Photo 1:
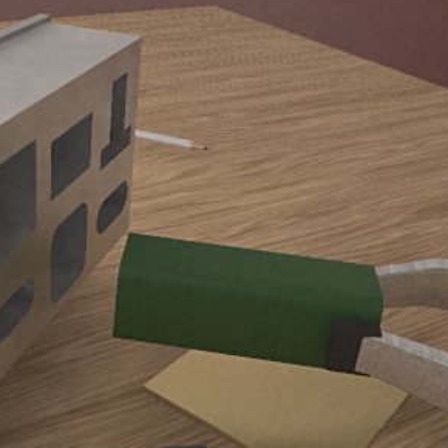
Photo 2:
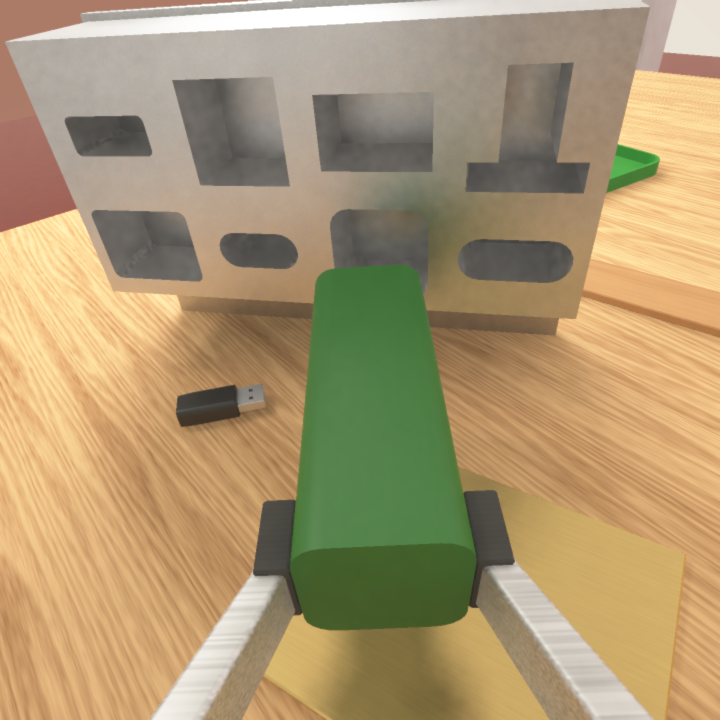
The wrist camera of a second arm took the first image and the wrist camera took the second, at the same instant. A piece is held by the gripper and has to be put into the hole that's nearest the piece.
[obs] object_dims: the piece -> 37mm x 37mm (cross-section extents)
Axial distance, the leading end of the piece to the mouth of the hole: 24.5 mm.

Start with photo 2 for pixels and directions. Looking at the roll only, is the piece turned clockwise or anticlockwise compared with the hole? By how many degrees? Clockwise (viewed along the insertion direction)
clockwise, 0.9 deg
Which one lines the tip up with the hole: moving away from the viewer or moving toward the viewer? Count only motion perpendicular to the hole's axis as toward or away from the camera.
toward
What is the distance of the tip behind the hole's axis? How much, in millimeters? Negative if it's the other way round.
8.5
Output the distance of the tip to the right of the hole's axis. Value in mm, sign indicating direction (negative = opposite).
3.3
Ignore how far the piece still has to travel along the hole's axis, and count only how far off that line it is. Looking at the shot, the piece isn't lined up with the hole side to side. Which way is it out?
Right
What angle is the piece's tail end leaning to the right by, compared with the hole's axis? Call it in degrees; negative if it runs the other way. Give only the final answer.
12.6
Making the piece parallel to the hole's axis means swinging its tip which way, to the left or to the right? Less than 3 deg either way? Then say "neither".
right
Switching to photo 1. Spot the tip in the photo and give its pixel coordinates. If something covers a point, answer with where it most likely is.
(121, 284)
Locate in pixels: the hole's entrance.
(69, 252)
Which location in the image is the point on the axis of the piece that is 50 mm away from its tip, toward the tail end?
(239, 300)
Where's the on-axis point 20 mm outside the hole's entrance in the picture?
(112, 263)
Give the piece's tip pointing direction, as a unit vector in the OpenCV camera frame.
[-0.99, -0.14, 0.10]
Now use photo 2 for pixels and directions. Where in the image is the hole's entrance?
(379, 256)
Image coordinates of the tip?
(369, 311)
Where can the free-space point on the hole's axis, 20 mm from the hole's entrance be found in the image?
(369, 282)
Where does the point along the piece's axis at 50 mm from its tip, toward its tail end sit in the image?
(374, 410)
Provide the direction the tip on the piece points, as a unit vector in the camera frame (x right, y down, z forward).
[-0.02, -0.65, 0.76]
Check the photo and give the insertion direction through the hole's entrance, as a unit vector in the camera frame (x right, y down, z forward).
[0.21, -0.63, 0.75]
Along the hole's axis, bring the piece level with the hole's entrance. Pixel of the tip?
(381, 276)
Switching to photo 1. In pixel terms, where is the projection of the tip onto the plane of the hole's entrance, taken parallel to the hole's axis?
(69, 270)
